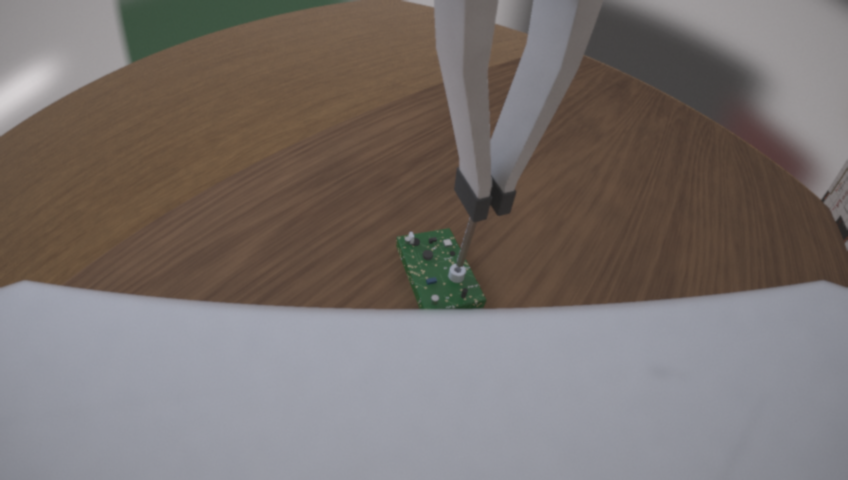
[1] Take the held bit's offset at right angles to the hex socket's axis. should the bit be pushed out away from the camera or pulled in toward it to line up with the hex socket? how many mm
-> pushed out away from the camera, 3.8 mm
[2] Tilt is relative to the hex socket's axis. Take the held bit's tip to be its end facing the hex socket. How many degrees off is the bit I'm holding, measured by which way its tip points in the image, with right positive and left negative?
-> -2°
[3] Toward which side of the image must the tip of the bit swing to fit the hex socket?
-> Right
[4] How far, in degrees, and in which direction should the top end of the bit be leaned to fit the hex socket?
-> 2° to the left
